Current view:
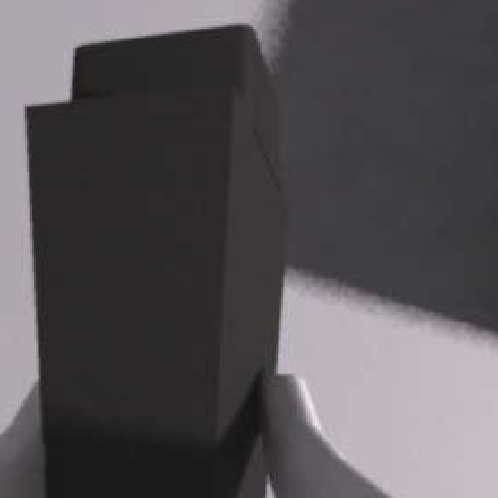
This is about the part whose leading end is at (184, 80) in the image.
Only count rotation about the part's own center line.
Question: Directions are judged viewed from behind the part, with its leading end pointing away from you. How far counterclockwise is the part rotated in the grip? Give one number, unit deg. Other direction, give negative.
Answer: 14

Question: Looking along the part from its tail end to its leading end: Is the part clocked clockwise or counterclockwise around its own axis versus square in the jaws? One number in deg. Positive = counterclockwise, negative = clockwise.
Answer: 14
